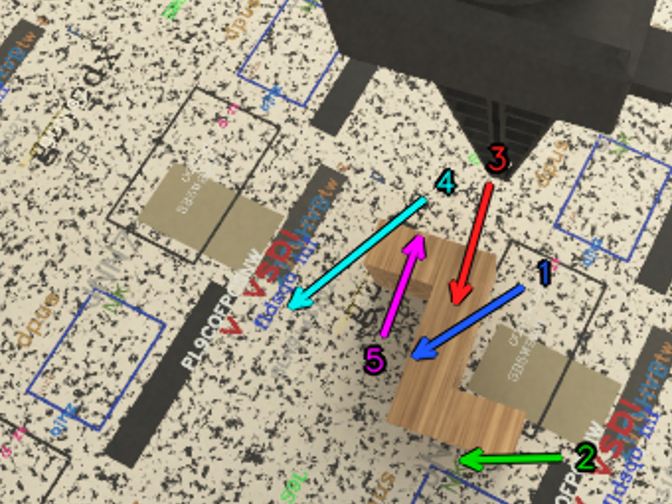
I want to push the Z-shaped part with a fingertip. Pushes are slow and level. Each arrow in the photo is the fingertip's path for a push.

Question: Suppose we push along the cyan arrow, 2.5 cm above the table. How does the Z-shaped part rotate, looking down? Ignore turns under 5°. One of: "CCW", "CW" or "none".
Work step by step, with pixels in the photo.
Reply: The push goes from (423, 200) to (292, 306).
In the photo, it goes mostly left.
The center of mass is at (445, 343).
The push's line passes above the center of mass.
Pushing left, above the center of mass, turns it counterclockwise.
Answer: CCW
